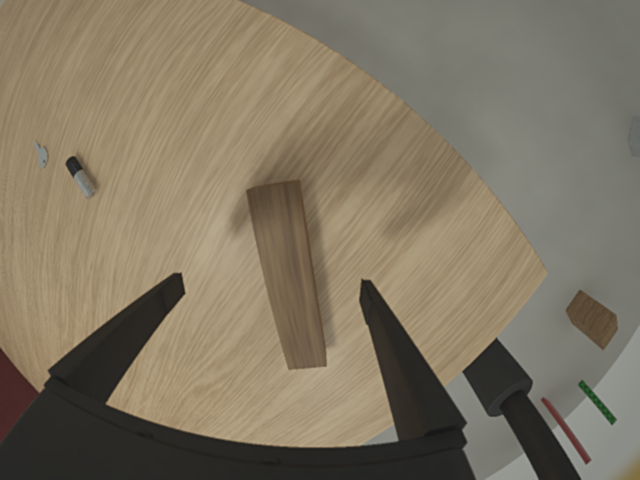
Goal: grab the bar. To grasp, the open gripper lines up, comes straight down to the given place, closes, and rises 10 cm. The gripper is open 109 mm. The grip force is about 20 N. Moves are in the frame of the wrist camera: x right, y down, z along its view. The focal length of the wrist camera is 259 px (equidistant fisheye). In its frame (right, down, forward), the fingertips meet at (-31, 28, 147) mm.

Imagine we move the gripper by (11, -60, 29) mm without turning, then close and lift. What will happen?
It's held firmly, and lifts cleanly.

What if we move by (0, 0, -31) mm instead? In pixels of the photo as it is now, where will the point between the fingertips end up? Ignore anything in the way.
(253, 300)

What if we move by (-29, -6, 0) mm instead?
(221, 276)

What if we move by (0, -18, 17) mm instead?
(271, 255)

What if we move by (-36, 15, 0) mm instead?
(211, 309)

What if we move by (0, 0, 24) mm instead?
(274, 281)

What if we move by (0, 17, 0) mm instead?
(267, 316)
